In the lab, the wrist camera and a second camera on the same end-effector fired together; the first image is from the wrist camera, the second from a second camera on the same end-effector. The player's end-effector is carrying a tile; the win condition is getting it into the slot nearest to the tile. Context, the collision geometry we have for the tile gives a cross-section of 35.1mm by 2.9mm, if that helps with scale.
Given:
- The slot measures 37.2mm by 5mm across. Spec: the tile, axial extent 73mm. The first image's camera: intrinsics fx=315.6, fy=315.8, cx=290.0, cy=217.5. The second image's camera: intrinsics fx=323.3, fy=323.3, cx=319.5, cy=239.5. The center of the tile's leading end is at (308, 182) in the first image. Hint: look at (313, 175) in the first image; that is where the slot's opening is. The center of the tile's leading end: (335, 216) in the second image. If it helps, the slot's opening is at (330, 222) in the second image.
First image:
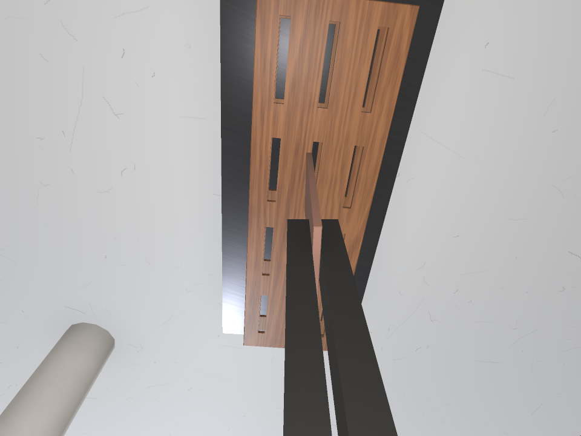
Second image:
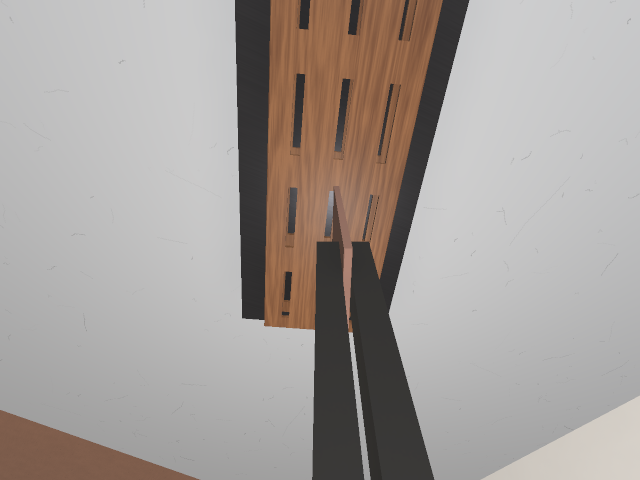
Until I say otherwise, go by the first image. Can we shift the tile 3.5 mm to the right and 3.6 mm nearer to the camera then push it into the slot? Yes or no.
No. Tilt the tile's rear end 2° nearer to the camera, pivoting on its leading end. Twist it 6° clockwise, as seen from its rear end. Then make that move, and push it straight in.
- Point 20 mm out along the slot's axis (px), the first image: (315, 189)
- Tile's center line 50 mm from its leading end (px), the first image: (312, 232)
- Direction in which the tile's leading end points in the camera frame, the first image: [0.01, -0.52, 0.86]
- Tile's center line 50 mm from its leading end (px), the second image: (341, 260)
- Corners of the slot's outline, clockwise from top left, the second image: (329, 190), (338, 191), (331, 251), (322, 250)
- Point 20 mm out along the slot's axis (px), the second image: (331, 239)
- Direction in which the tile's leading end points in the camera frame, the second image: [-0.01, -0.44, 0.90]
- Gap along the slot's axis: 1.0 mm
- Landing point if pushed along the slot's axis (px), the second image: (335, 215)
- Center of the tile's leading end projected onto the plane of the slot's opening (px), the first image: (308, 182)
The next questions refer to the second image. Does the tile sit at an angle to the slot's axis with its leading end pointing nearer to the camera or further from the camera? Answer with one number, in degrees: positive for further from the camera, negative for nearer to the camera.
3
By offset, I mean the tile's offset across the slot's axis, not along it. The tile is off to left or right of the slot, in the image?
Right
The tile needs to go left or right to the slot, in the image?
Left
